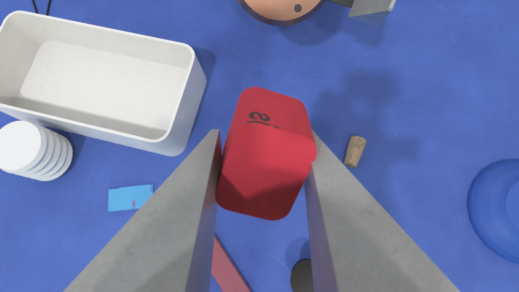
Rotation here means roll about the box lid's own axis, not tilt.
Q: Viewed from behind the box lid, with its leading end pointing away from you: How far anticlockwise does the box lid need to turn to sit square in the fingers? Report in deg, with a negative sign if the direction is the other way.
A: +18
